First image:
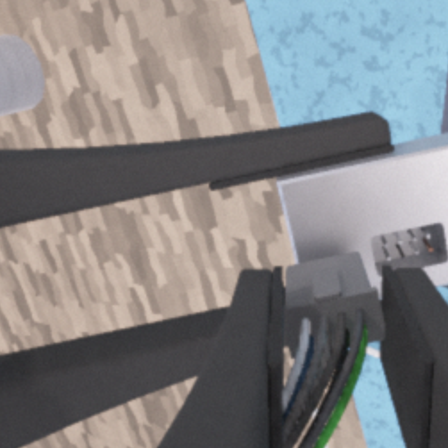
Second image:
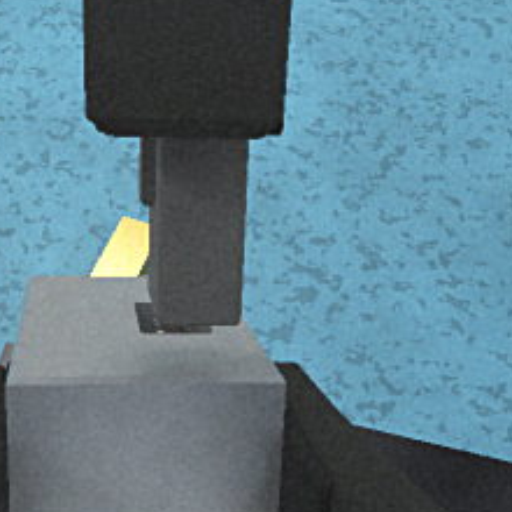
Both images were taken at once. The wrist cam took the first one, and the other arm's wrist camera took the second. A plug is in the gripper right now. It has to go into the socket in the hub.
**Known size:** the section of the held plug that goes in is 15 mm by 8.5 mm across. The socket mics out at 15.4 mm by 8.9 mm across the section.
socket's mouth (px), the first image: (409, 249)
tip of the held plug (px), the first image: (326, 278)
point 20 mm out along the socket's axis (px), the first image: (427, 280)
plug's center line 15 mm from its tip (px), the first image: (330, 304)
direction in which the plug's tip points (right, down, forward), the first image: [-0.07, -0.31, 0.95]
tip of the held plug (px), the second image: (191, 307)
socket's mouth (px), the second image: (171, 317)
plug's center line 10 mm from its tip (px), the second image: (194, 215)
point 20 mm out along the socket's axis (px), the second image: (175, 158)
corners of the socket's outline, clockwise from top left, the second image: (133, 302), (198, 301), (214, 333), (140, 334)
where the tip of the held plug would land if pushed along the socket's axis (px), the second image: (189, 360)
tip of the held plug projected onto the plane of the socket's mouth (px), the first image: (325, 269)
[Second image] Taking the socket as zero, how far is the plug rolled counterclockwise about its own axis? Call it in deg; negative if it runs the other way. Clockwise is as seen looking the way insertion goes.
0
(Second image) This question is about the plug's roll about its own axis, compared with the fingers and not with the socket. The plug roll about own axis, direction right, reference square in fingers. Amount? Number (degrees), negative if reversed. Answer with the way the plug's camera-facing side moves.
12
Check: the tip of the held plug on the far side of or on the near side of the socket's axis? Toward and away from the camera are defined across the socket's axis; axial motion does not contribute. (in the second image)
near side
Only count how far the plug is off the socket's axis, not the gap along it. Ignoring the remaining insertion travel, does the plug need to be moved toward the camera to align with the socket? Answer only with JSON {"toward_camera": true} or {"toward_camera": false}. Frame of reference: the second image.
{"toward_camera": false}
